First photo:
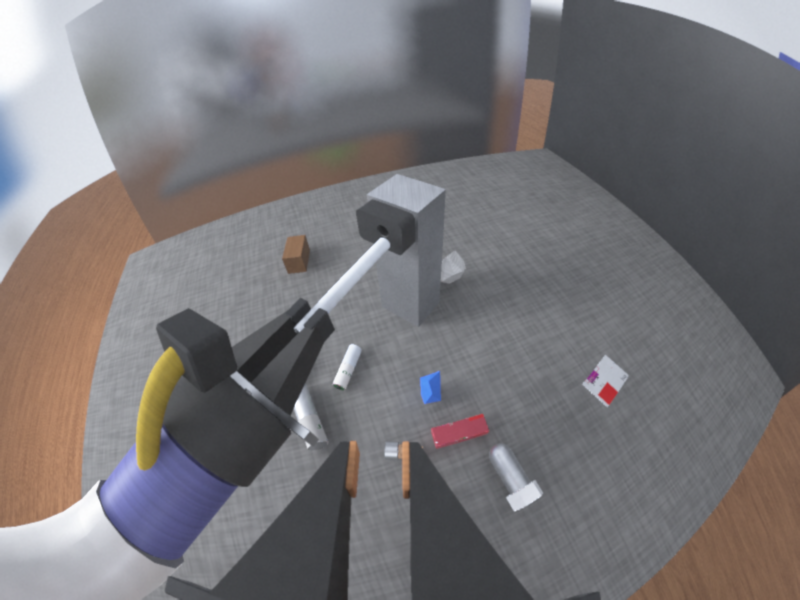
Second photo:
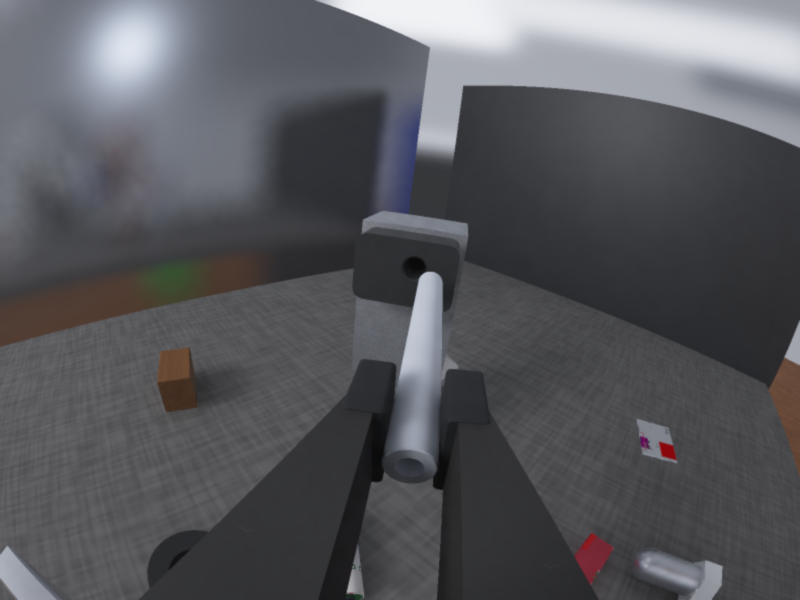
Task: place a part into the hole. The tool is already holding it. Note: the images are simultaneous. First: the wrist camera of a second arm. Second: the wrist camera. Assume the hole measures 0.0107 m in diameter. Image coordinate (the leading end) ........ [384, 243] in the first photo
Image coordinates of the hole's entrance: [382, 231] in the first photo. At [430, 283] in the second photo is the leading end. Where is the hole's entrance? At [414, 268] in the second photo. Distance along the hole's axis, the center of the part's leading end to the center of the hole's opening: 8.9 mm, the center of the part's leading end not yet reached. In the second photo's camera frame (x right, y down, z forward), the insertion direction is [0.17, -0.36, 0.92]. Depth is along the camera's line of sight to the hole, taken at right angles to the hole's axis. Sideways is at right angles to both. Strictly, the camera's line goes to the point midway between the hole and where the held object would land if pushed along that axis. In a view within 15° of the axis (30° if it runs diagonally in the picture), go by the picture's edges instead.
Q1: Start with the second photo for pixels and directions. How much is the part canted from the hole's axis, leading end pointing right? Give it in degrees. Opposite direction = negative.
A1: -4
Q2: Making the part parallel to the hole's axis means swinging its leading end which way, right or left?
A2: Right
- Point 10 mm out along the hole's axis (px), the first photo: [375, 237]
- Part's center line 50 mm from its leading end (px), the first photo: [346, 283]
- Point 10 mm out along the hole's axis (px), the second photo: [411, 274]
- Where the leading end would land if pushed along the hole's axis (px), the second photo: [432, 277]
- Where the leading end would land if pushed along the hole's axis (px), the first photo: [391, 237]
